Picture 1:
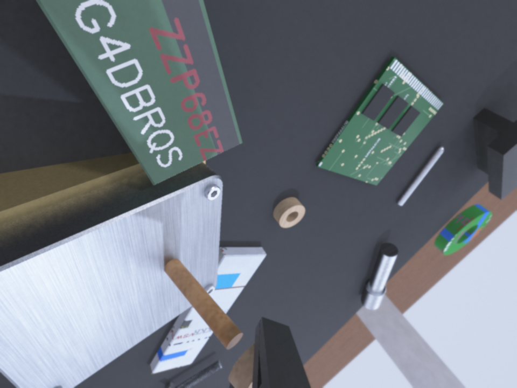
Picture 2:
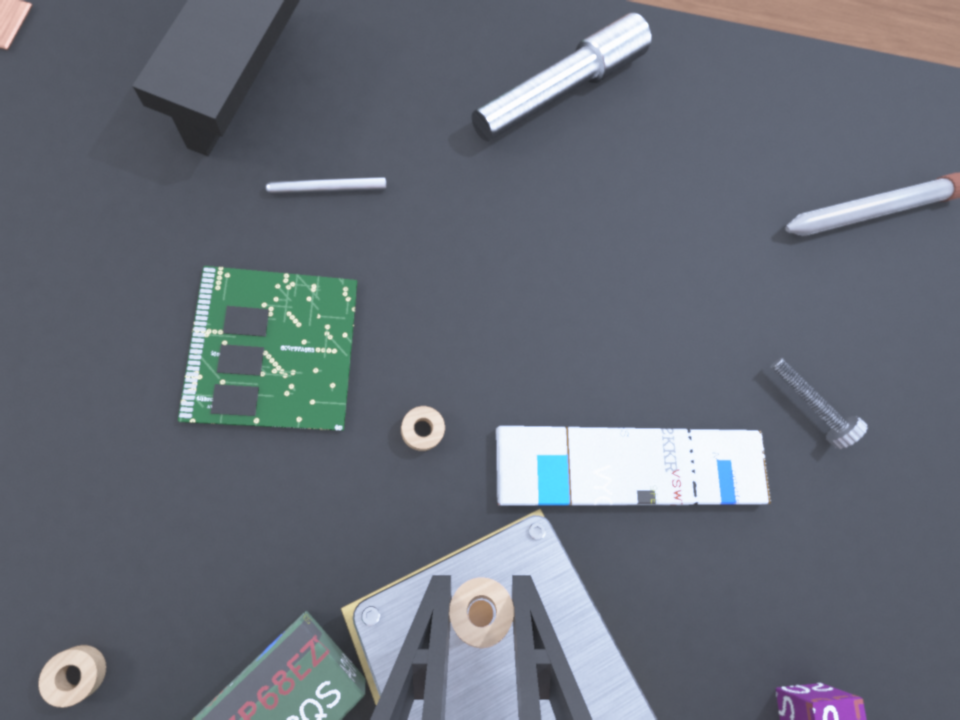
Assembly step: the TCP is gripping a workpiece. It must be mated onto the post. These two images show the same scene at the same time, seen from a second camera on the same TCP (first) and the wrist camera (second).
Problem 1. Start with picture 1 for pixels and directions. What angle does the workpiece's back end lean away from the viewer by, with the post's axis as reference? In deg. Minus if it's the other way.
-2
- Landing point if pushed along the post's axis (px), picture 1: (233, 341)

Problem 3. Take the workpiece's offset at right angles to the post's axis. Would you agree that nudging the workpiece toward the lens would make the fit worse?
Yes

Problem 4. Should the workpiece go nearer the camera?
No
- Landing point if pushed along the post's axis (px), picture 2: (480, 617)
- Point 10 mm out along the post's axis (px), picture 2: (483, 608)
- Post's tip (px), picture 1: (234, 341)

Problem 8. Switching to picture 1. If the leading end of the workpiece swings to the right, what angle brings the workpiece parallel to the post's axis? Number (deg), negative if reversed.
2
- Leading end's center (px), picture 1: (247, 359)
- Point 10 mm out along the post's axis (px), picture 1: (257, 368)
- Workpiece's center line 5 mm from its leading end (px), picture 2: (481, 611)

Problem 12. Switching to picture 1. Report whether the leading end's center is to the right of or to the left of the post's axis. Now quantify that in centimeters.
Left, 0.05 cm
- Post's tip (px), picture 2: (481, 613)
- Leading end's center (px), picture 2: (481, 614)
